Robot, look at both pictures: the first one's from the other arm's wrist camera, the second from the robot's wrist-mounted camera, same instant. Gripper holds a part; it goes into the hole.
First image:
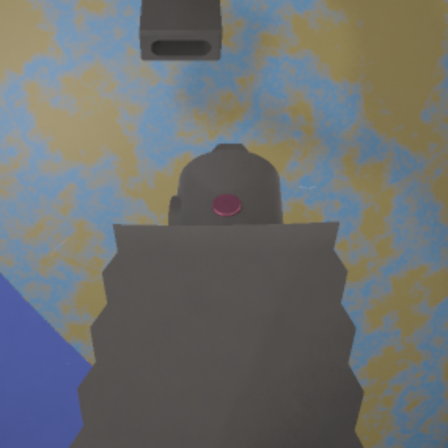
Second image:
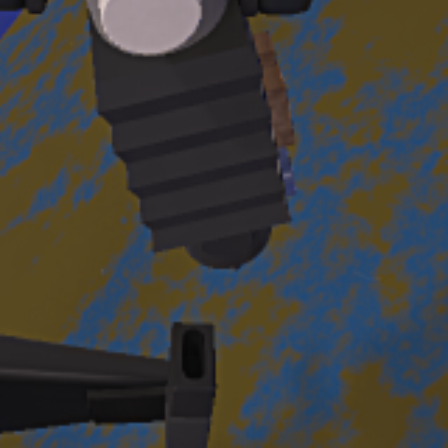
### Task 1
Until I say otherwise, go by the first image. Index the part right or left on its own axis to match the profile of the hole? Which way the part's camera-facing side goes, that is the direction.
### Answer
right

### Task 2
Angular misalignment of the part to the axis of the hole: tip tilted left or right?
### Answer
right

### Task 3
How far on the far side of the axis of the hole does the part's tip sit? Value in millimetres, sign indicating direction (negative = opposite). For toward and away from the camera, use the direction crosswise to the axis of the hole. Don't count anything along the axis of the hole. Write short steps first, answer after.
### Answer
The first image: tip at (229, 146), hole at (180, 48)
The second image: tip at (234, 259), hole at (193, 353)
Let g be the gap along the axis, d the offset away from the first image's camera, and s the offset to the right in the first image
s ≈ 5.3 mm
In the first image it looks 11.0 mm out along the axis: 0.72 g + 0.69 d - 0.04 s = 11.0
In the second image it looks 3.5 mm across the axis (right is positive): 0.99 d - 0.17 s = 3.5
Solving: g = 11.3 mm, d = 4.4 mm
Answer: 4.4

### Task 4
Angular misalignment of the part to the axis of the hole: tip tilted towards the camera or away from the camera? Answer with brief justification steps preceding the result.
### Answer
If it were straight, the part would be seen about 57° from end-on
It's seen about 42° from end-on
Its rear end leans 57 - 42 = 15° towards the camera, so its tip points away from the camera
Answer: away

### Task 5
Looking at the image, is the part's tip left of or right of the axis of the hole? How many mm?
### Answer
right, 5.3 mm

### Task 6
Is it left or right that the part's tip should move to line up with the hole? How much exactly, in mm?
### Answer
left, 5.3 mm
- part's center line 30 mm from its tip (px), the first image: (222, 411)
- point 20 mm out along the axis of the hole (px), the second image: (205, 245)
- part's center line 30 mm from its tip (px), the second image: (181, 70)
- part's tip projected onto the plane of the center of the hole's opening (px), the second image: (226, 317)
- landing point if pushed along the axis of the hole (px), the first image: (224, 71)

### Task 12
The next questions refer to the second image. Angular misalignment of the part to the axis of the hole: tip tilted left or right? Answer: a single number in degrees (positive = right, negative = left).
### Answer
14

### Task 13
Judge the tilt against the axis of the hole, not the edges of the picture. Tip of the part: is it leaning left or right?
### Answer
Right.
